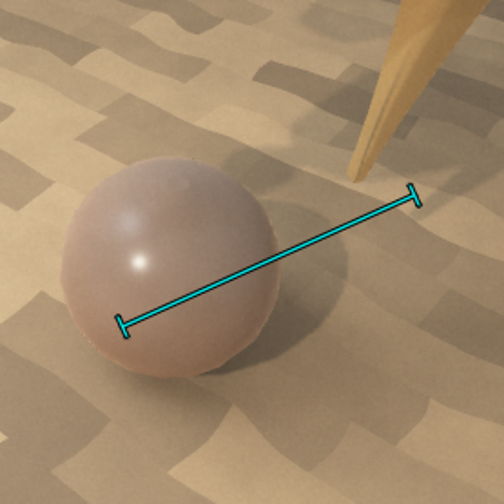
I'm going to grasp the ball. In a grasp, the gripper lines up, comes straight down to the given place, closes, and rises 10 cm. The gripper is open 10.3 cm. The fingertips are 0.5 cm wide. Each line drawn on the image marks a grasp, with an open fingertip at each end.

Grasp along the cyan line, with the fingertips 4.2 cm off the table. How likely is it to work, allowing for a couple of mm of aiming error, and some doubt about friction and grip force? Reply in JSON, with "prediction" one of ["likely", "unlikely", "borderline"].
{"prediction": "unlikely"}
